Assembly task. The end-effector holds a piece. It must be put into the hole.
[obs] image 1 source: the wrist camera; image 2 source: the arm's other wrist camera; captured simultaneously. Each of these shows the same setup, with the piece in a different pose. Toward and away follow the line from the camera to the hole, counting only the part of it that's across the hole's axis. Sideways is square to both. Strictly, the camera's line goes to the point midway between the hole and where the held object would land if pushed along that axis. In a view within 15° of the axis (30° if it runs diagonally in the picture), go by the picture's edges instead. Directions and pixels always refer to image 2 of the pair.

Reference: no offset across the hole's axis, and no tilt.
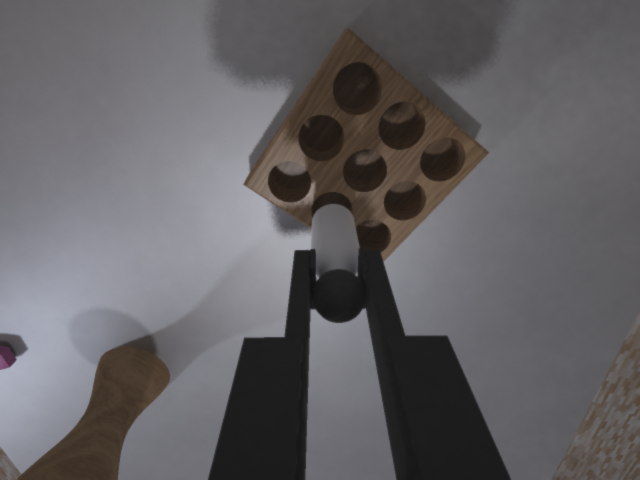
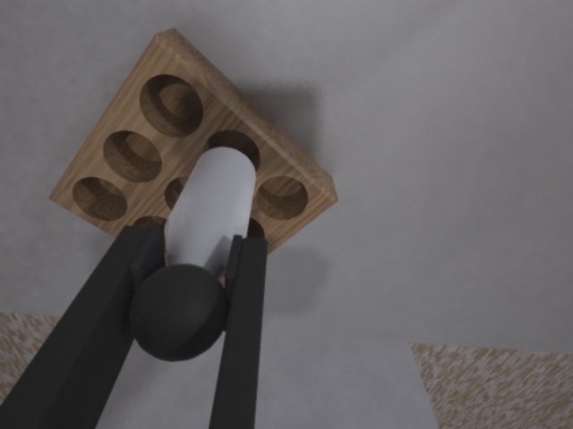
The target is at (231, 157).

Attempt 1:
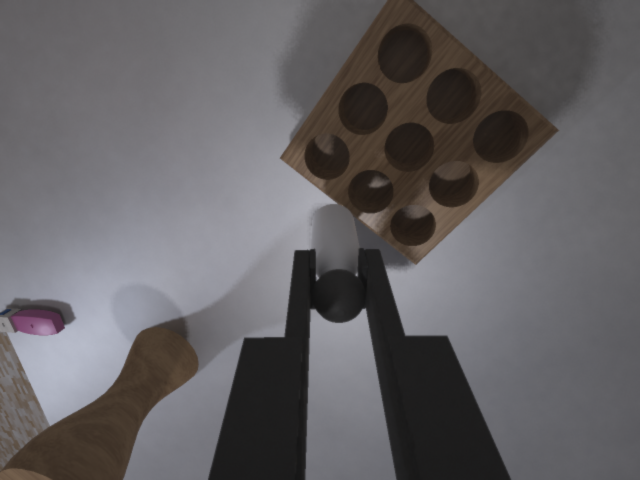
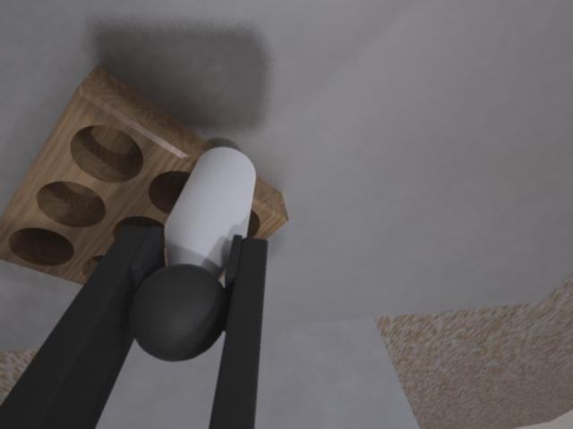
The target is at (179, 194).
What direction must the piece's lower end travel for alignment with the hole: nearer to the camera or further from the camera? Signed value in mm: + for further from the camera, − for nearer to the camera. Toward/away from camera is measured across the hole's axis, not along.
17.3
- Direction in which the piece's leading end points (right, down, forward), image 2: [0.00, -0.57, 0.82]

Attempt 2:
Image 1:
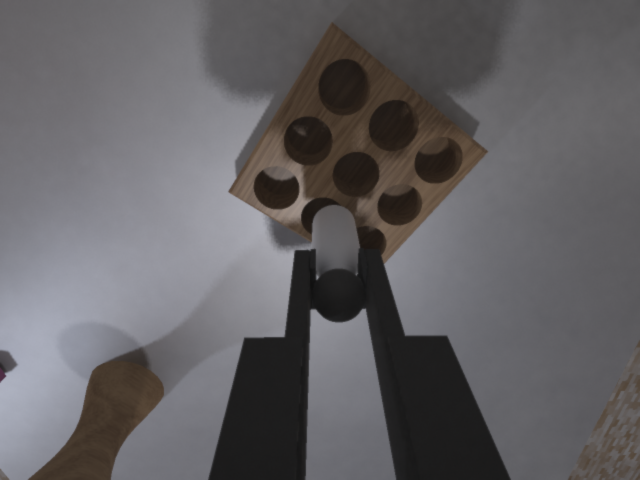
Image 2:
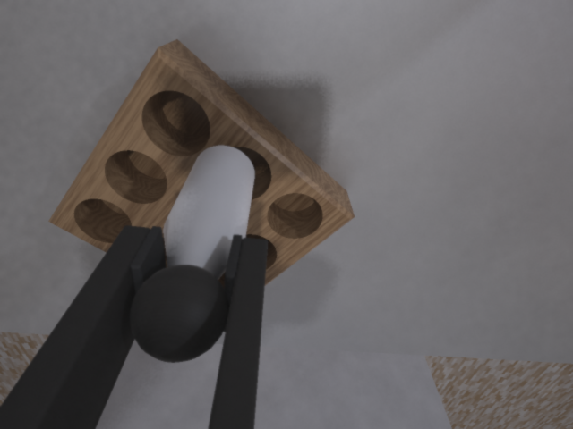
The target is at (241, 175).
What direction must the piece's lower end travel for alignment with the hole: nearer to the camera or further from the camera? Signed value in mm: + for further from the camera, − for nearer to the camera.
1.0
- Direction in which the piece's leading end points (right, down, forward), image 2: [-0.01, -0.59, 0.81]
